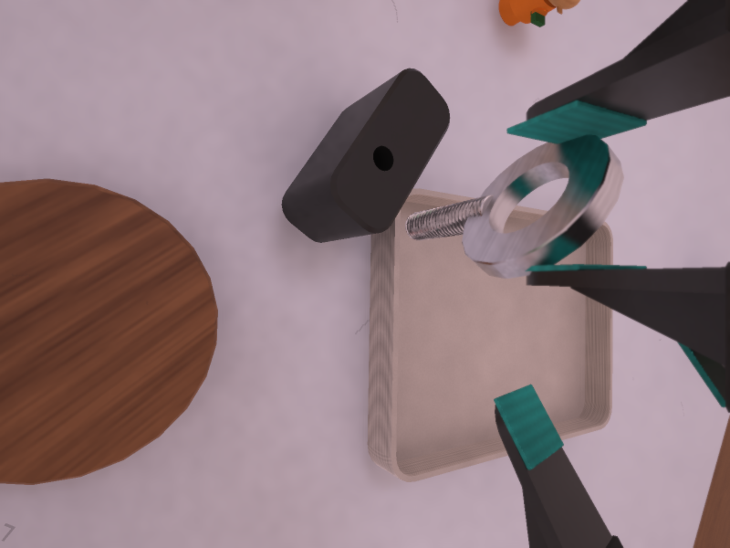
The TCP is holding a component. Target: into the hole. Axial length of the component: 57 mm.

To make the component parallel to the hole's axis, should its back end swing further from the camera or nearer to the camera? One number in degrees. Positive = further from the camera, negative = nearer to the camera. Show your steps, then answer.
If it were straight, the component would be seen about 39° from end-on
It's seen about 35° from end-on
Its back end leans 39 - 35 = 4° nearer to the camera, so its tip points further from the camera
Answer: 4

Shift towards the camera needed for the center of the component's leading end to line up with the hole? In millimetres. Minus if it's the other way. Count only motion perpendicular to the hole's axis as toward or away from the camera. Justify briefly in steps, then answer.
Tip at (416,226), hole at (383,158)
Gap along the axis ≈ 30.3 mm
Pushed straight in, it lands at (359,236)
Its miss has a component of 44.3 px nearer to the camera
Scale that way ≈ 2.41 px/mm
Offset = 44.3 / 2.41 = 18.4 mm
Answer: -18.4

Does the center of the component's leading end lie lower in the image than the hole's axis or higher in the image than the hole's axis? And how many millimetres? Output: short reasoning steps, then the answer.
Tip at (416,226), hole at (383,158)
Gap along the axis ≈ 30.3 mm
Pushed straight in, it lands at (359,236)
Its miss has a component of 67.9 px toward the bottom of the picture
Scale that way ≈ 2.97 px/mm
Offset = 67.9 / 2.97 = 22.9 mm
Answer: 22.9 mm lower

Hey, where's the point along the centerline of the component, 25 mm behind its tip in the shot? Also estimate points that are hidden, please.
(478,215)

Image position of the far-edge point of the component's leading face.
(427,223)

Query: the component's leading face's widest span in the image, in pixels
28

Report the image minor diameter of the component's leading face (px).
23

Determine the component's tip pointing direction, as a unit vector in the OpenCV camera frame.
[-0.48, 0.00, 0.88]
